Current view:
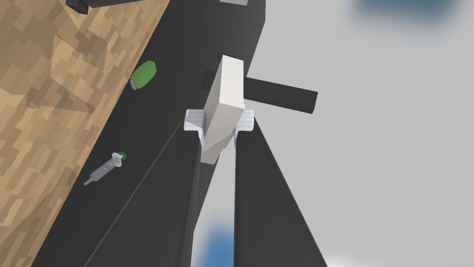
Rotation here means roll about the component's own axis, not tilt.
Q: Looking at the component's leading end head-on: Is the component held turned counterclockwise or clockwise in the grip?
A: counterclockwise

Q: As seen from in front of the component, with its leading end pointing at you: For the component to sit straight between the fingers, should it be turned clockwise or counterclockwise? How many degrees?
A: 20° clockwise

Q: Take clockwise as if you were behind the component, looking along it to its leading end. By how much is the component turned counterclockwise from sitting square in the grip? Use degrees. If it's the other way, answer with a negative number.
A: -20
